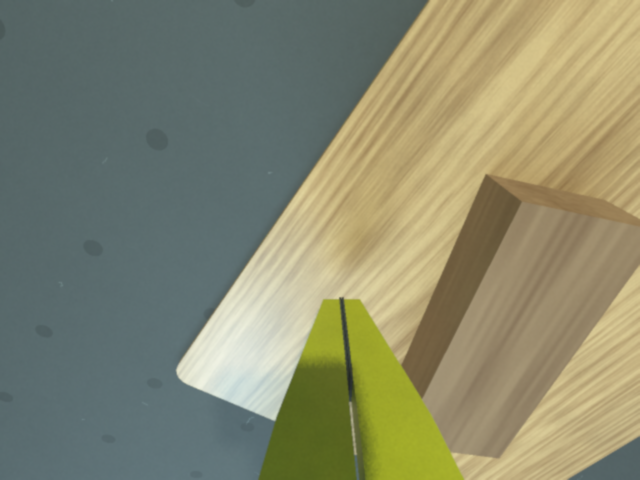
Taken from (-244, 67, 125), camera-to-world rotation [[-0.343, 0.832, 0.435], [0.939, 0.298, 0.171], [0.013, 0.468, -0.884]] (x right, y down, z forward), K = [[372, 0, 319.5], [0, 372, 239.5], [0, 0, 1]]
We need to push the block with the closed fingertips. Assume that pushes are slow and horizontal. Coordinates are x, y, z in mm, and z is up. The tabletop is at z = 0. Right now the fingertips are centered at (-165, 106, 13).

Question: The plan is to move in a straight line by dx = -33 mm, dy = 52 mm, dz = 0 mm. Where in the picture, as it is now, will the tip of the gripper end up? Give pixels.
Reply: (508, 278)

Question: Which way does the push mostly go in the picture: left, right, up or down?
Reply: right

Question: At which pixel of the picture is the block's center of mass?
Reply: (493, 332)

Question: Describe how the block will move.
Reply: It slides, and turns clockwise by about 25° (seen from above).
